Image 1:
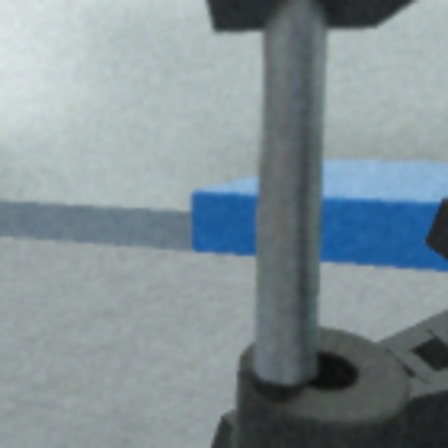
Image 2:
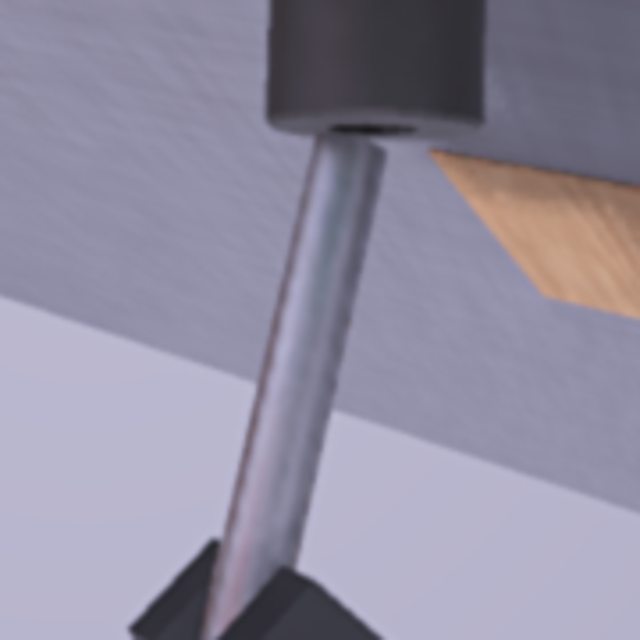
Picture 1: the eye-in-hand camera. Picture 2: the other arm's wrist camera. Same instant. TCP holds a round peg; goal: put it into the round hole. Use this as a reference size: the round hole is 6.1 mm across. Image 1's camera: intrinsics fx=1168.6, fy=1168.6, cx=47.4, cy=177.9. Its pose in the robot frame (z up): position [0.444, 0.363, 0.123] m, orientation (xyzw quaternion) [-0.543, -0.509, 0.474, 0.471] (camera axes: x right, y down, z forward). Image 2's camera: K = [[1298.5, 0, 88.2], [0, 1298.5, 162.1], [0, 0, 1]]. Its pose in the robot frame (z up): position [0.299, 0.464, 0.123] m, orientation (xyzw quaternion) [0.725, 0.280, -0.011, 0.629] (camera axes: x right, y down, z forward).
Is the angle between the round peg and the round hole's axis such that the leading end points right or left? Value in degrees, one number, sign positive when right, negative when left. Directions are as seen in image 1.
+4
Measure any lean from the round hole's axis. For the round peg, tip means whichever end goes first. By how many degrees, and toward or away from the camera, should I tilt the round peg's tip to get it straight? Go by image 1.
12 degrees, away from the camera.
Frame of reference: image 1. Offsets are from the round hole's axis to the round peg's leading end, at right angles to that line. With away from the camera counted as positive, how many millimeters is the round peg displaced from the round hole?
-1.9 mm
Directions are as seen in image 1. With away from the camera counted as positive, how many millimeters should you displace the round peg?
1.9 mm
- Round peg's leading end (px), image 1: (284, 370)
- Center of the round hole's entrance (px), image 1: (323, 370)
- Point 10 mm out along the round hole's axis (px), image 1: (335, 272)
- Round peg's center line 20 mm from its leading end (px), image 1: (291, 144)
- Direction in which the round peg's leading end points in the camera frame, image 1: [0.02, 0.97, 0.24]
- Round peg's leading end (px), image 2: (351, 145)
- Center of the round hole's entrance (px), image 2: (372, 129)
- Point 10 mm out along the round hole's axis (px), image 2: (368, 274)
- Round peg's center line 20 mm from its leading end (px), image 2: (289, 420)
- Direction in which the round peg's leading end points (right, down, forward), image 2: [0.25, -0.95, 0.17]
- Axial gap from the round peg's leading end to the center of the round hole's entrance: 0.0007 m
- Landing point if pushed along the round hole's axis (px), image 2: (351, 134)
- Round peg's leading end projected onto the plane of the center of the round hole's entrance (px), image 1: (284, 377)
